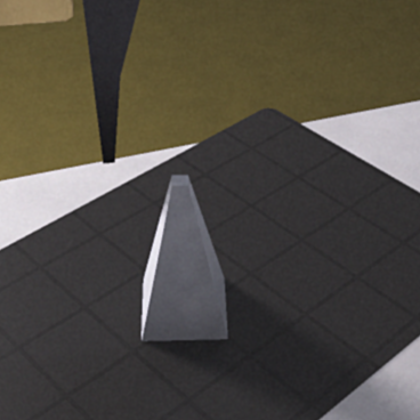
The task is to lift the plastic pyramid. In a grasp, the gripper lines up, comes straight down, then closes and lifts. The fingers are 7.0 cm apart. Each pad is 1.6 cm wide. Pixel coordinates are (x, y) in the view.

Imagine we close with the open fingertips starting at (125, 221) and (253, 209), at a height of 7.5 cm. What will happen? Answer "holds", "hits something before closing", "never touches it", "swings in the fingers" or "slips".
holds
